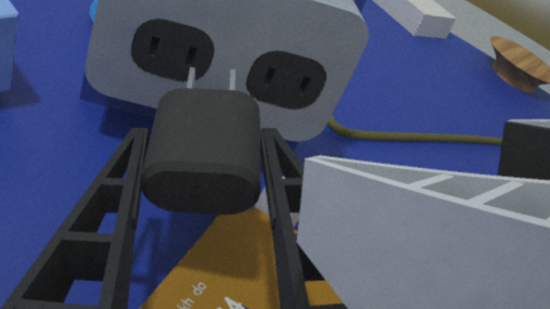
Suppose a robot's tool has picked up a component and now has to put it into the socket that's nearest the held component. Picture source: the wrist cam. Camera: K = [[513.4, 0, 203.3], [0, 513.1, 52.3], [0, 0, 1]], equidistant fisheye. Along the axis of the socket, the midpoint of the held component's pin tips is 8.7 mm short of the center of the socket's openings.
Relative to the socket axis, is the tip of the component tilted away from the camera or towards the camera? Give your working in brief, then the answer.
If it were straight, the component would be seen about 32° from end-on
It's seen about 35° from end-on
Its tail end leans 35 - 32 = 3° away from the camera, so its tip points towards the camera
=> Towards
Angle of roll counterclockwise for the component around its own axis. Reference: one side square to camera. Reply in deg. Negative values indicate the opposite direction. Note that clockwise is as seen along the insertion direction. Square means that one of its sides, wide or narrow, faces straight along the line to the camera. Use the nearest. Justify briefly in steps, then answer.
Across its tip, its midline runs from x=190, y=75 to x=235, y=76
Square to the camera, that would run from x=190, y=73 to x=235, y=78
So it's rolled about 5° counterclockwise
=> 5
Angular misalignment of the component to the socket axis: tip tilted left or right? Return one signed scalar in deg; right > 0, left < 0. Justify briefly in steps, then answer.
Tip at x=212, y=76
30 mm back along its center line: x=205, y=139
If it were straight, that would be at x=211, y=135
The difference has a component of 5.2 px left
At about 3.73 px/mm, that's 5.2 / 3.73 = 1.4 mm
Its tail end leans asin(1.4 / 30) = 3° that way, so its tip points right
=> 3
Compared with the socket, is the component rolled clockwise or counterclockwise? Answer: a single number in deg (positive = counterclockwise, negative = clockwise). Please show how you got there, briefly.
Across its tip, its midline runs from x=190, y=75 to x=235, y=76
Matched to the socket, that would run from x=191, y=69 to x=234, y=81
So it's rolled about 16° counterclockwise
=> 16
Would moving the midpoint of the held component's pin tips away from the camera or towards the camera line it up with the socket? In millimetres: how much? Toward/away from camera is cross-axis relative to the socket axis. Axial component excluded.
Towards, 2.4 mm
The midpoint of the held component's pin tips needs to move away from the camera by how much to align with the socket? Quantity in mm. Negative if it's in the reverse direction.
-2.4
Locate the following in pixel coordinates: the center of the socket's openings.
x=172, y=51
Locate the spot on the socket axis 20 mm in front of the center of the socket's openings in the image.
x=166, y=85
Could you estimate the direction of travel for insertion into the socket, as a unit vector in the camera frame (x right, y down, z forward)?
[0.03, -0.50, 0.87]
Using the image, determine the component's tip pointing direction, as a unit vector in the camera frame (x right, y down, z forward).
[0.08, -0.53, 0.84]
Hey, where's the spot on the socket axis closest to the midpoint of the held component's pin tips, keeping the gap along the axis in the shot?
x=170, y=65
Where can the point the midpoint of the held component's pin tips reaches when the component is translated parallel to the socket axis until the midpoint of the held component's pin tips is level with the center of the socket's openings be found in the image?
x=213, y=61
